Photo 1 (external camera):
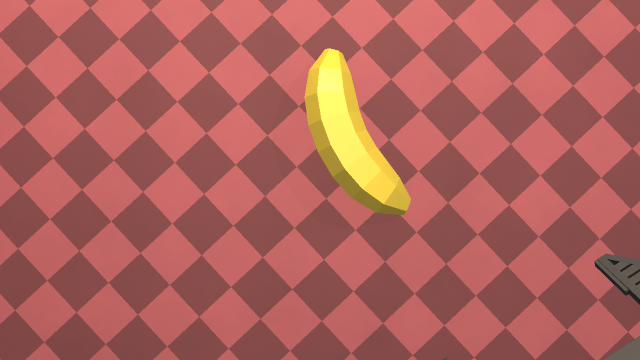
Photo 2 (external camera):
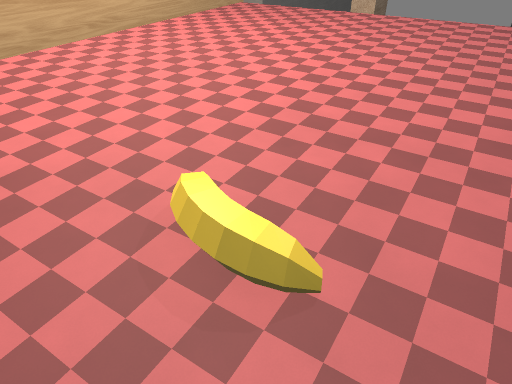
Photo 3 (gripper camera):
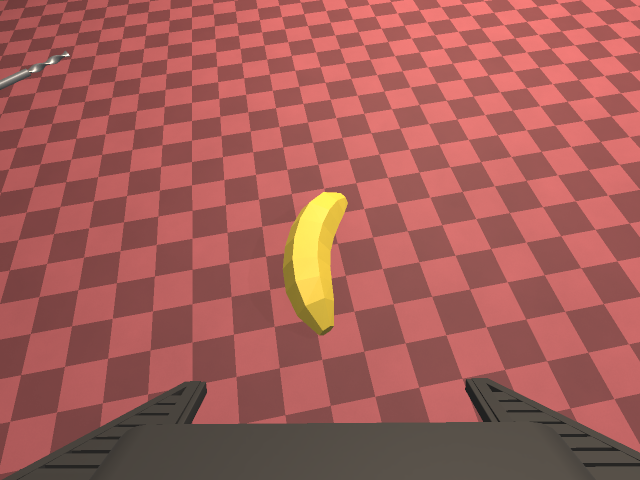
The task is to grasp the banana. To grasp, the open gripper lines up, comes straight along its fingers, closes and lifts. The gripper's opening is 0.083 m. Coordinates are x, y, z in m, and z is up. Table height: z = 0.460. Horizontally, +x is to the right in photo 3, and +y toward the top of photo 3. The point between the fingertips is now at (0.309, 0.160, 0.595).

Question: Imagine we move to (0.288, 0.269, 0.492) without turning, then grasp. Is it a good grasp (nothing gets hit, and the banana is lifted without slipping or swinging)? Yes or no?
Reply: No
